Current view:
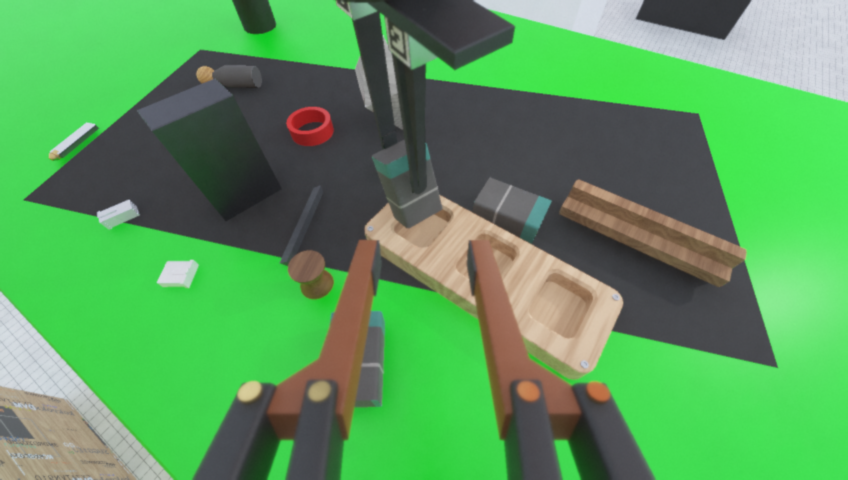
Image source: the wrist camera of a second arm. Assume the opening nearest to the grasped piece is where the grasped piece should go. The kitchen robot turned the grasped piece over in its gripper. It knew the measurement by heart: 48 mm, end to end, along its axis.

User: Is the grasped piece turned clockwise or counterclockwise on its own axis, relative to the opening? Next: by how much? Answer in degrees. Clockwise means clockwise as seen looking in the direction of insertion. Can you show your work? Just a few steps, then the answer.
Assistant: Across its leading end, its midline runs from (400, 223) to (435, 203)
Matched to the opening, that would run from (404, 225) to (430, 201)
So it's rolled about 19° clockwise
Answer: 19° clockwise
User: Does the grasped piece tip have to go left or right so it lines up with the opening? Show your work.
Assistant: Leading end at (418, 212), opening at (422, 220)
Gap along the axis ≈ 5.9 mm
Pushed straight in, it lands at (418, 218)
Its miss has a component of 4.1 px left
Scale that way ≈ 1.39 px/mm
Offset = 4.1 / 1.39 = 2.9 mm
Answer: right
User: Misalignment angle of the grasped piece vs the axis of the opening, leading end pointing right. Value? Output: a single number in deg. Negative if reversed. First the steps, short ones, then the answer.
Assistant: Leading end at (418, 212)
30 mm back along its center line: (406, 175)
If it were straight, that would be at (416, 183)
The difference has a component of 10.0 px left
At about 1.55 px/mm, that's 10.0 / 1.55 = 6.5 mm
Its back end leans asin(6.5 / 30) = 13° that way, so its leading end points right
Answer: 13
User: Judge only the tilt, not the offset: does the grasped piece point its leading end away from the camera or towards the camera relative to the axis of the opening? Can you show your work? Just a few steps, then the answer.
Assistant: Leading end at (418, 212)
30 mm back along its center line: (406, 175)
If it were straight, that would be at (416, 183)
The difference has a component of 10.2 px away from the camera
At about 1.13 px/mm, that's 10.2 / 1.13 = 9.0 mm
Its back end leans asin(9.0 / 30) = 17° that way, so its leading end points towards the camera
Answer: towards
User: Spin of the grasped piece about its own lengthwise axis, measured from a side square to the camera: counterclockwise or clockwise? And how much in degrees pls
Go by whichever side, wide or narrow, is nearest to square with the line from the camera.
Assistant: 22° counterclockwise
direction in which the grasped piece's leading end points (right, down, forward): [0.24, 0.76, 0.61]
